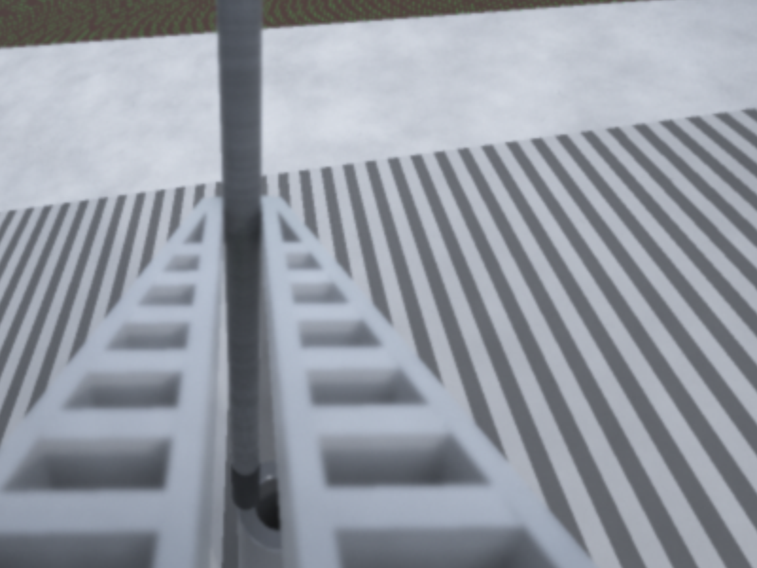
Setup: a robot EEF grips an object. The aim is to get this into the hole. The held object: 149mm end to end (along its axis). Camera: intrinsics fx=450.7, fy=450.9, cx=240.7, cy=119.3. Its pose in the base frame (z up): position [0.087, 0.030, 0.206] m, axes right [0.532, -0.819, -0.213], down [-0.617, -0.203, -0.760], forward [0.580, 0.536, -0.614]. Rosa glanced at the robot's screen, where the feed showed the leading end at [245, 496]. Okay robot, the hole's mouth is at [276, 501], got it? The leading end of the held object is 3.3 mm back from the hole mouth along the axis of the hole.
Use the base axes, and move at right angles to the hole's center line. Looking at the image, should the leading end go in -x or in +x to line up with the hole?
+x
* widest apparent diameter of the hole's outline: 52 px
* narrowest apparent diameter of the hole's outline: 44 px
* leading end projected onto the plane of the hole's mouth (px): [245, 503]
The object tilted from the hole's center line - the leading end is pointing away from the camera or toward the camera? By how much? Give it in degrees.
0°
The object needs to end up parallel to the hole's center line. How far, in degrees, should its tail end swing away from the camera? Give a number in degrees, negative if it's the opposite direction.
0
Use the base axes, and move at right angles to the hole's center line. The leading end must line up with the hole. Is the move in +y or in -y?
-y
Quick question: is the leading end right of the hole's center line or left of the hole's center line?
left
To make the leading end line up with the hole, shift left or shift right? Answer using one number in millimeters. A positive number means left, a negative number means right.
-8
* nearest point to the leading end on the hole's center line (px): [276, 493]
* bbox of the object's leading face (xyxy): [235, 484, 256, 507]
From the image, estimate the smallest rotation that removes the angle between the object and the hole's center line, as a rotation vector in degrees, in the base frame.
[0, 0, 0]
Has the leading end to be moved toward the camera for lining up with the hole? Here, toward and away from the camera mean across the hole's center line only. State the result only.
no
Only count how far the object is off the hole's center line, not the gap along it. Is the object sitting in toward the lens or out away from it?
in
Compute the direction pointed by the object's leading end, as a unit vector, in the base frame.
[-0.35, 0.00, -0.94]
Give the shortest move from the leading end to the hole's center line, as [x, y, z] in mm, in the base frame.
[4.7, -6.5, -1.8]
